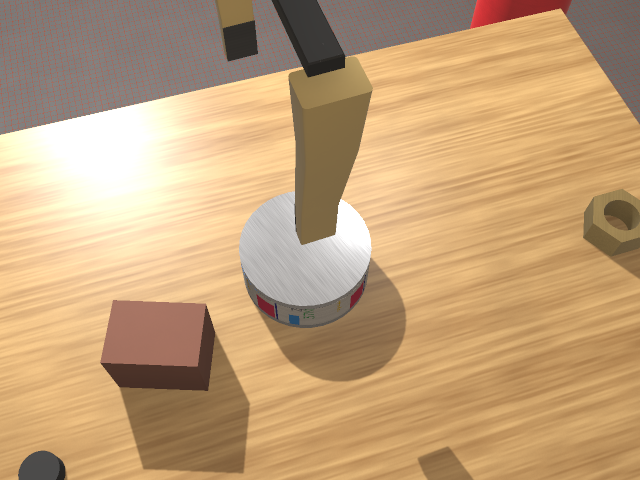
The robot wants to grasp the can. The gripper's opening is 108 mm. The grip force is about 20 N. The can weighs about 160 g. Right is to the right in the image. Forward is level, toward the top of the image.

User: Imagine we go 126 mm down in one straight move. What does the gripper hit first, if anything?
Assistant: Nothing
